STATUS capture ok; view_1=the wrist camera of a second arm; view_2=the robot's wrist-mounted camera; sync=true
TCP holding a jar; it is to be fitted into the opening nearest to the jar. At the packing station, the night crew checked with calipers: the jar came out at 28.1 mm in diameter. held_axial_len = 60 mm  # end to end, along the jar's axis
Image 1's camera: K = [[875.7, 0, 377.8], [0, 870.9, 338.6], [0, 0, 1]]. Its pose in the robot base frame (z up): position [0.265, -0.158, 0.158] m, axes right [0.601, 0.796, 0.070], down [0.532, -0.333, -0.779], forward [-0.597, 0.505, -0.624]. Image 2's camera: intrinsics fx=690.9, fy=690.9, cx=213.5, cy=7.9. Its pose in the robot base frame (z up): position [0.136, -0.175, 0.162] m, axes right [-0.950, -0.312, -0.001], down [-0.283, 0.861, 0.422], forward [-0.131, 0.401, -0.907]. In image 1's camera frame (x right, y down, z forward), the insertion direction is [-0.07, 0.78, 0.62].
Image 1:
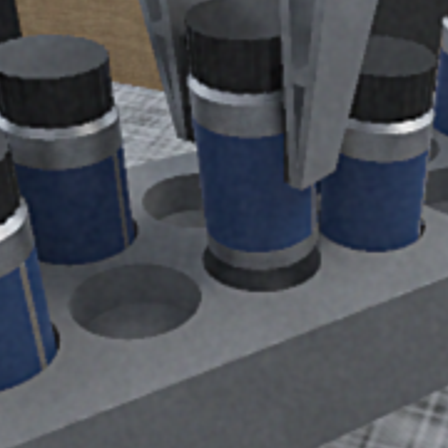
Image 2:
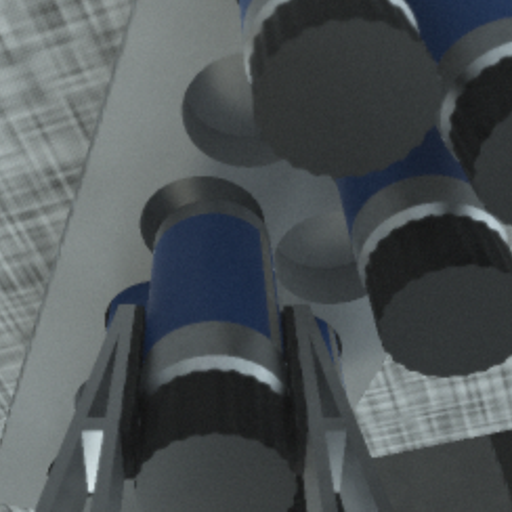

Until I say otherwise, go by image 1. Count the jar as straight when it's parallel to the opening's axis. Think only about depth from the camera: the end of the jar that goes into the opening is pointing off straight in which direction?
Away from the camera

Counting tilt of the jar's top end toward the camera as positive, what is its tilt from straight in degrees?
2°

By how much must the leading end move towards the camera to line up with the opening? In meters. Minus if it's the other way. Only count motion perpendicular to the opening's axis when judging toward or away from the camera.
0.0041

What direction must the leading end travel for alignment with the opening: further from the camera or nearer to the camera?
nearer

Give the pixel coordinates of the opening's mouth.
(262, 257)

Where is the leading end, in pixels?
(263, 243)

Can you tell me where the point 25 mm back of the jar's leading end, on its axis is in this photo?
(257, 158)

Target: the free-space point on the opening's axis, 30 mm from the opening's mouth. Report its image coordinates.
(260, 152)

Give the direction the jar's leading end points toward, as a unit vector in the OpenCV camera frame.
[-0.03, 0.75, 0.66]

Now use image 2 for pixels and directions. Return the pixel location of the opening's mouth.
(202, 226)

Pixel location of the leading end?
(212, 241)

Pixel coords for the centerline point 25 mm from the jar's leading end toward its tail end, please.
(213, 322)

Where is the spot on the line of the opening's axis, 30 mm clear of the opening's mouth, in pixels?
(200, 330)

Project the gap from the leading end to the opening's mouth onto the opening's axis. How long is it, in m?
0.0017 m

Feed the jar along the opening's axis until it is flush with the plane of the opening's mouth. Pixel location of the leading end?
(212, 236)

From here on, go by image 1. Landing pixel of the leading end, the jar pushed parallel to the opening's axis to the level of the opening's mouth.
(263, 249)
